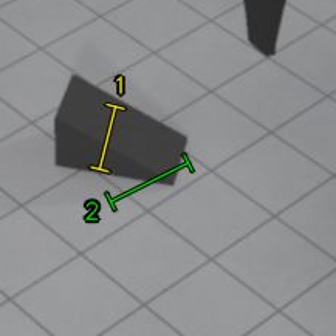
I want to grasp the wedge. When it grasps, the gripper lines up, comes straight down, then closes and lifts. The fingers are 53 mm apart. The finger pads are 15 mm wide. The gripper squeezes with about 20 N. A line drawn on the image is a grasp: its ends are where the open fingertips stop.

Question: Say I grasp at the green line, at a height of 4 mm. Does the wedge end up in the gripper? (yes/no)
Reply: no
